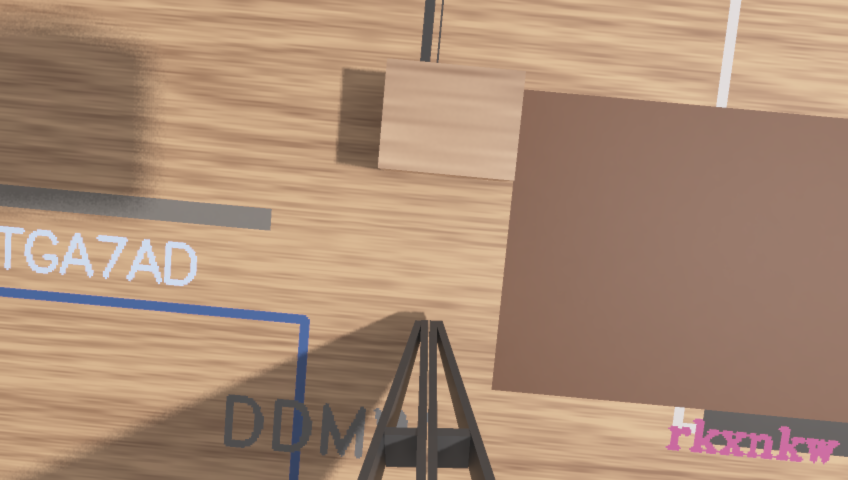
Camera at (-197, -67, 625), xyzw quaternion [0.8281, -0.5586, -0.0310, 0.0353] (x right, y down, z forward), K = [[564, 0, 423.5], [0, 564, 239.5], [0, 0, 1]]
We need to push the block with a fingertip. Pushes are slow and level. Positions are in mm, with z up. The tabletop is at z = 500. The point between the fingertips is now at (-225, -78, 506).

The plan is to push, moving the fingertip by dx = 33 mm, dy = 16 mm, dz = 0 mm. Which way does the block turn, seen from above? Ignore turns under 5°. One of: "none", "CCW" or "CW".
CW

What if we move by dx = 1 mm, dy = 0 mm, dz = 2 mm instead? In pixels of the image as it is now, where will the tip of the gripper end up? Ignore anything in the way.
(430, 325)
